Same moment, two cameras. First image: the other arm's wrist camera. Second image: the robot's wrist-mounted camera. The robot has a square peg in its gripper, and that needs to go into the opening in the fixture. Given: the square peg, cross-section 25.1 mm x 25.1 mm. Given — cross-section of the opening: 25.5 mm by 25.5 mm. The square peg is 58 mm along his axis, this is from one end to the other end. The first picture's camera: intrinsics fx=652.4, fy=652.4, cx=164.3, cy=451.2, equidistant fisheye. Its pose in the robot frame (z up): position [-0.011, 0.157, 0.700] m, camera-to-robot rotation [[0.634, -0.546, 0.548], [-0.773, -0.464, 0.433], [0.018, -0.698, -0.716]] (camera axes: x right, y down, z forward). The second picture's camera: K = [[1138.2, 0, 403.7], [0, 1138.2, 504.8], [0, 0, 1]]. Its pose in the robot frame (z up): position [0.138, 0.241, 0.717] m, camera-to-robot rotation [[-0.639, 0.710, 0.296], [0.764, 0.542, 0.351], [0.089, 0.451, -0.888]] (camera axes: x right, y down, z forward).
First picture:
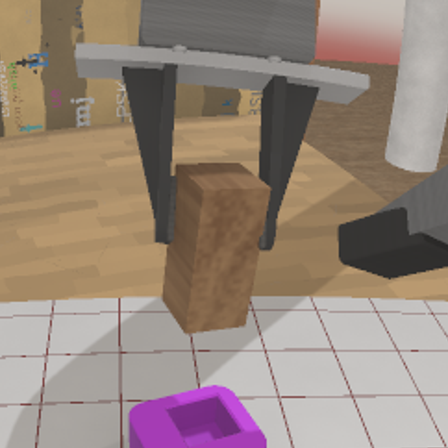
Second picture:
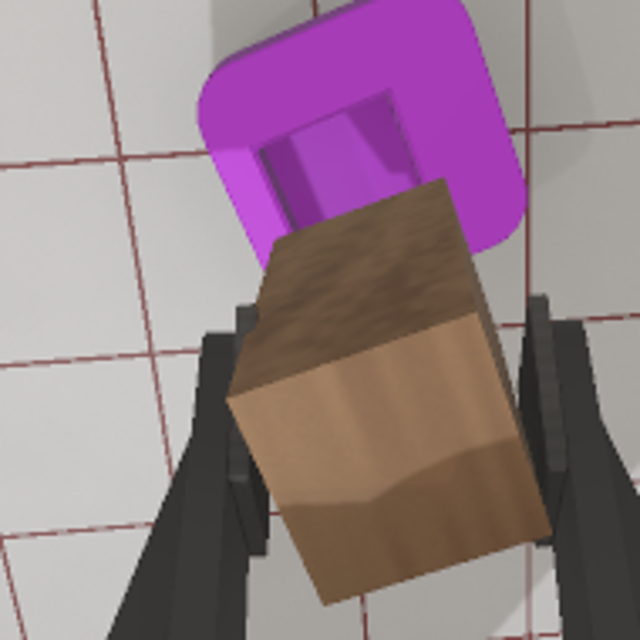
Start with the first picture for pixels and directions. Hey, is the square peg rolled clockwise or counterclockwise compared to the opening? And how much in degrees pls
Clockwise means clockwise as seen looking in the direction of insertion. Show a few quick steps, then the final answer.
Across its tip, its midline runs from [173, 316] to [231, 309]
Matched to the opening, that would run from [173, 316] to [231, 308]
So it's rolled about 2° clockwise
Final answer: Clockwise, 2°
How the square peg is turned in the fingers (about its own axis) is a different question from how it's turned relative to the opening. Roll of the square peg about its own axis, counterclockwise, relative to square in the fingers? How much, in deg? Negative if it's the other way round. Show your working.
Across its tip, its midline runs from [173, 316] to [231, 309]
Square in the fingers, that would run from [170, 310] to [234, 314]
So it's rolled about 18° counterclockwise
Final answer: 18
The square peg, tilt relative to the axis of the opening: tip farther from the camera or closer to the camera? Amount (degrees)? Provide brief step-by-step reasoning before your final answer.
Tip at [202, 312]
50 mm back along its center line: [219, 195]
If it were straight, that would be at [210, 195]
The difference has a component of 1.5 px farther from the camera
At about 1.09 px/mm, that's 1.5 / 1.09 = 1.4 mm
Its rear end leans asin(1.4 / 50) = 2° that way, so its tip points closer to the camera
Final answer: Closer, 2°
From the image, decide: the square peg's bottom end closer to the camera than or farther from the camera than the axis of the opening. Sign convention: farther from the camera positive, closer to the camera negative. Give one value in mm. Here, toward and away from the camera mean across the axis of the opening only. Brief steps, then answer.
Tip at [202, 312], opening at [203, 418]
Gap along the axis ≈ 53.7 mm
Pushed straight in, it lands at [196, 413]
Its miss has a component of 4.6 px farther from the camera
Scale that way ≈ 1.52 px/mm
Offset = 4.6 / 1.52 = 3.0 mm
Final answer: 3.0
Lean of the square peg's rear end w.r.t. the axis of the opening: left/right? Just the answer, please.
Right
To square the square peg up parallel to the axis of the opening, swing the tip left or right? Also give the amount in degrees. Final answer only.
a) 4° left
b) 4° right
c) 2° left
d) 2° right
b
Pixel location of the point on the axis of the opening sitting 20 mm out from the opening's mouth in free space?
[206, 383]
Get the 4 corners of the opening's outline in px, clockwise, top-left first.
[166, 407], [217, 394], [242, 430], [188, 445]
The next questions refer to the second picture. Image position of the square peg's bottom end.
[390, 290]
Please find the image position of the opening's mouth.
[349, 190]
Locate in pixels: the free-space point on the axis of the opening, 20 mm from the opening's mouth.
[355, 214]
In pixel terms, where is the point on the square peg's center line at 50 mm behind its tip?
[394, 436]
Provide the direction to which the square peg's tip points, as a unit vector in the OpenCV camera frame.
[-0.02, -0.47, 0.88]
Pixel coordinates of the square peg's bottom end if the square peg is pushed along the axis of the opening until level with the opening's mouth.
[367, 208]
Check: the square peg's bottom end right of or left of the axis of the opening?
Right
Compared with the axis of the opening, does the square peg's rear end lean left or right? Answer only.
Left
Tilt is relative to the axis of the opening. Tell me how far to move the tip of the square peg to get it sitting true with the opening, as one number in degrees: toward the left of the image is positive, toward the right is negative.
4°
